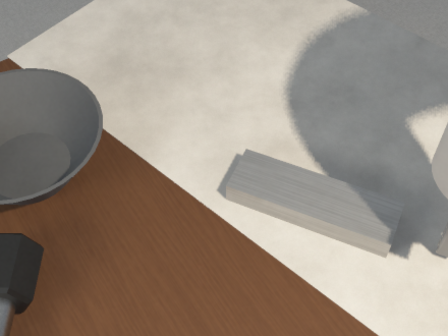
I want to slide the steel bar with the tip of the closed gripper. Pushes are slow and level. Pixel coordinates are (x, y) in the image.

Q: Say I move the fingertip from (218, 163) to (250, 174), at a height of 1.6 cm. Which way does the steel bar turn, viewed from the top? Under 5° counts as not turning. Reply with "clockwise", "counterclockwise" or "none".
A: none
